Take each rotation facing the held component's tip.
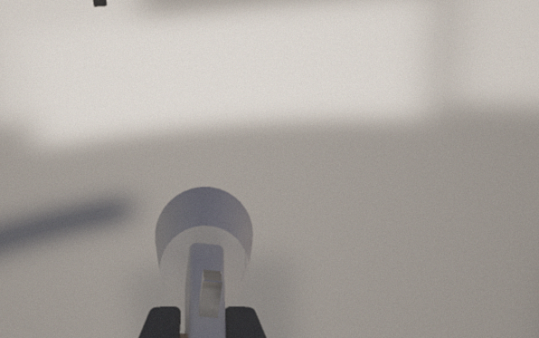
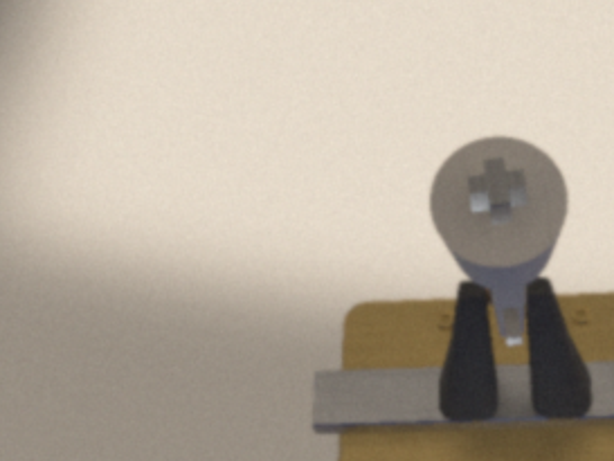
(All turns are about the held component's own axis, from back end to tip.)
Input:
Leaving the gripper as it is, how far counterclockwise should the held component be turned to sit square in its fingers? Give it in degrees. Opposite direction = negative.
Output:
-6
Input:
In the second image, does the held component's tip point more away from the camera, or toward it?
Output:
Toward
